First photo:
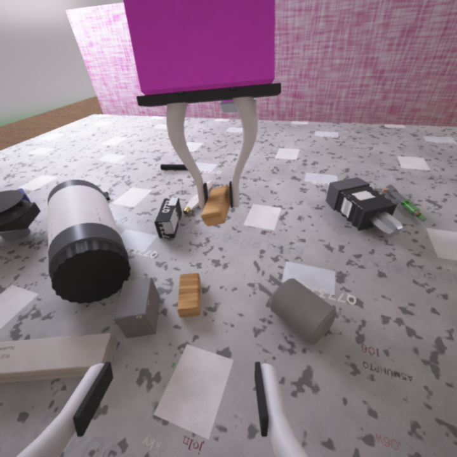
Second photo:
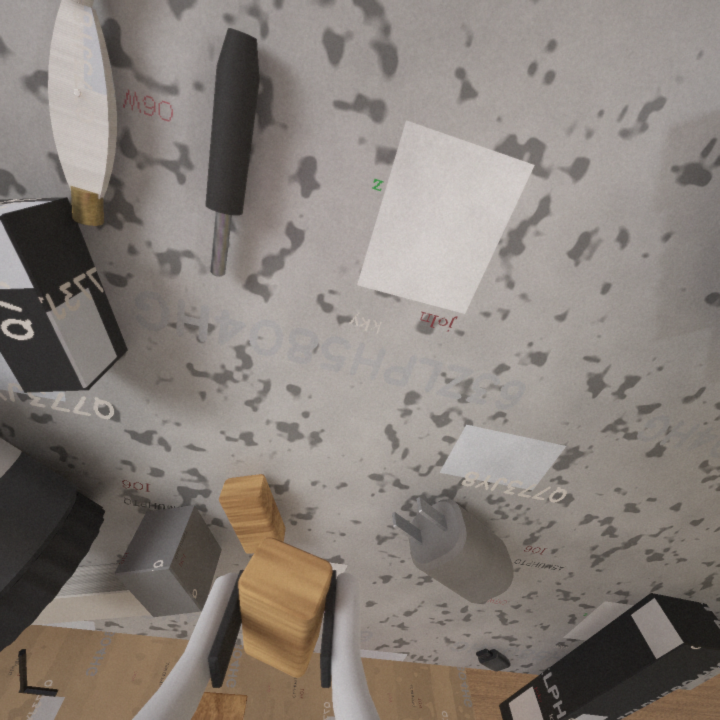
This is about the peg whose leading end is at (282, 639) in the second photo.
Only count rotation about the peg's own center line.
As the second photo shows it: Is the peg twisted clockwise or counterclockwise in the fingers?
Clockwise
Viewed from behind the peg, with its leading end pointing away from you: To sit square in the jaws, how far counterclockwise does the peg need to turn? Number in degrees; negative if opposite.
+19
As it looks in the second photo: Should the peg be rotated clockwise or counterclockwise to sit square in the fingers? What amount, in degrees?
19° counterclockwise
